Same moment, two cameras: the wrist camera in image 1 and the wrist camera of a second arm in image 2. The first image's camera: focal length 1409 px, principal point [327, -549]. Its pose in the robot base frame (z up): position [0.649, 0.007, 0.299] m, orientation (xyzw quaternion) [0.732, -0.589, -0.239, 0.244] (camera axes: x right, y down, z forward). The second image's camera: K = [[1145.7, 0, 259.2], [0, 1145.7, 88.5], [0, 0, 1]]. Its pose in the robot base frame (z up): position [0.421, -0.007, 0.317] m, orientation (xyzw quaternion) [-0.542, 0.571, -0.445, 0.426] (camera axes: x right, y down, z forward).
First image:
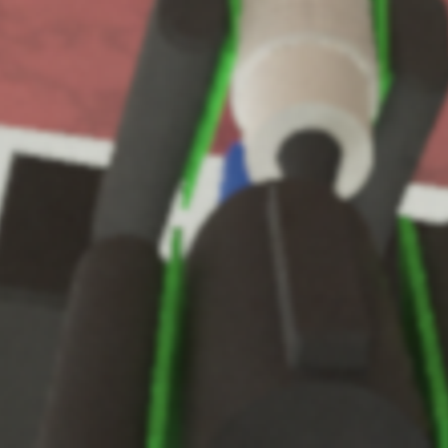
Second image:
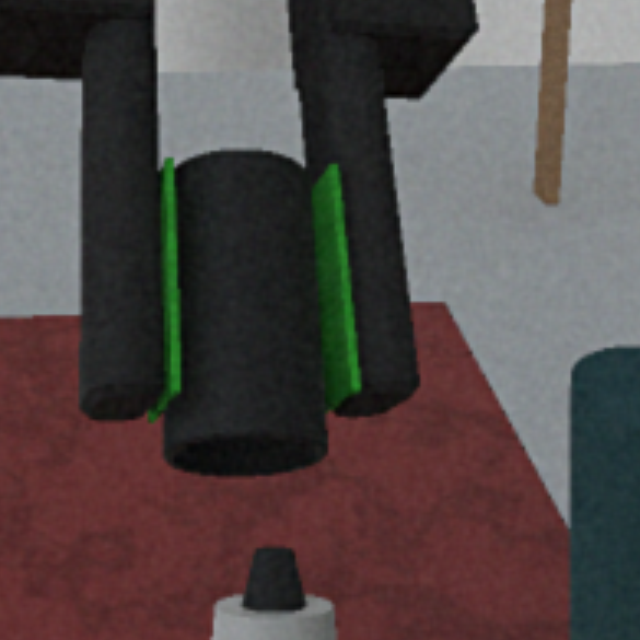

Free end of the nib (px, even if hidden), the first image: [312, 198]
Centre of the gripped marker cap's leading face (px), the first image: [281, 280]
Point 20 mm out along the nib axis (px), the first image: [323, 400]
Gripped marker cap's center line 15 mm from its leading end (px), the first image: [295, 381]
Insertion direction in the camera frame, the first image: [-0.05, -0.25, 0.97]
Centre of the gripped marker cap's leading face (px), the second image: [245, 457]
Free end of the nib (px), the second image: [274, 549]
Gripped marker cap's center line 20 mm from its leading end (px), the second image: [240, 271]
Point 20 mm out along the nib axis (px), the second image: [273, 342]
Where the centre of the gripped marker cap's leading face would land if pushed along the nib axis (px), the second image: [245, 551]
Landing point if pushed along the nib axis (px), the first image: [279, 199]
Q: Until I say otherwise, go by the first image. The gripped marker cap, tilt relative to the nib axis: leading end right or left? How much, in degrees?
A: 3.3 degrees left
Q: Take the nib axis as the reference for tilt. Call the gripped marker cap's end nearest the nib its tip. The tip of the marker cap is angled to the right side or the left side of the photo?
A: It is angled to the left side.
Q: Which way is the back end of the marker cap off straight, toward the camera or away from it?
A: Toward the camera, by 19.4°.
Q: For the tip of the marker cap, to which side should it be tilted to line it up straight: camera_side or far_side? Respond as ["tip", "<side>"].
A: ["tip", "camera_side"]
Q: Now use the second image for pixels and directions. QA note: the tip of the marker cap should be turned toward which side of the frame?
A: Left
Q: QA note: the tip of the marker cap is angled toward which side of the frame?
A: Right
